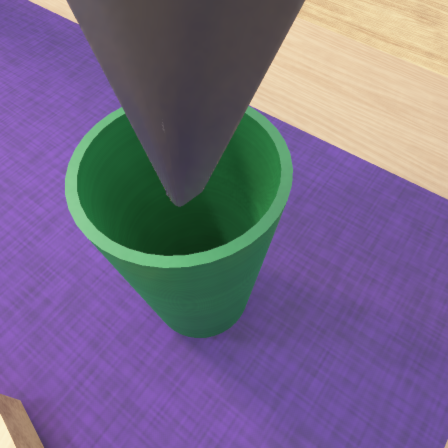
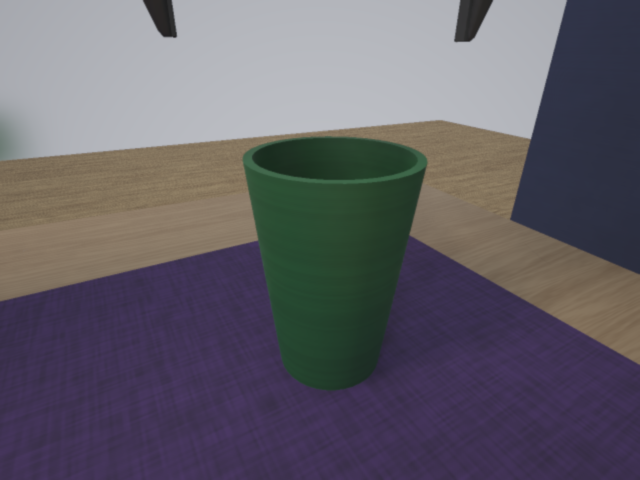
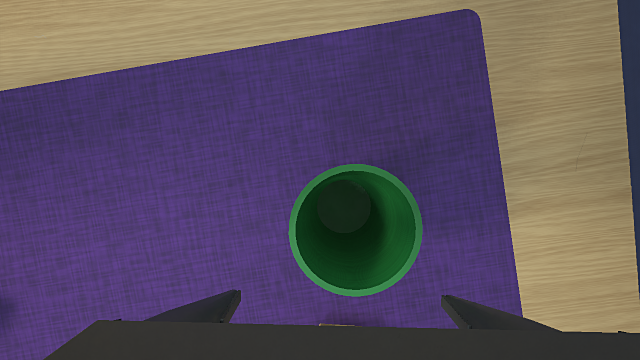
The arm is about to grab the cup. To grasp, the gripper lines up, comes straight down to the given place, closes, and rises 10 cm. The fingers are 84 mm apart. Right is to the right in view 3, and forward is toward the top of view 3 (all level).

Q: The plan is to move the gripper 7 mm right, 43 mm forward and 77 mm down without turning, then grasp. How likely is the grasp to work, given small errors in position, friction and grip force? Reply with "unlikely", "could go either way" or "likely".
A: could go either way

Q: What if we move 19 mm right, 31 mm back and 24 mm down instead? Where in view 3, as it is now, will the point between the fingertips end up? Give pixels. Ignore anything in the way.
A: [377, 341]

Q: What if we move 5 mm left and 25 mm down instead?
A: [328, 278]

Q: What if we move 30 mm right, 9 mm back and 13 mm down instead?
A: [404, 305]
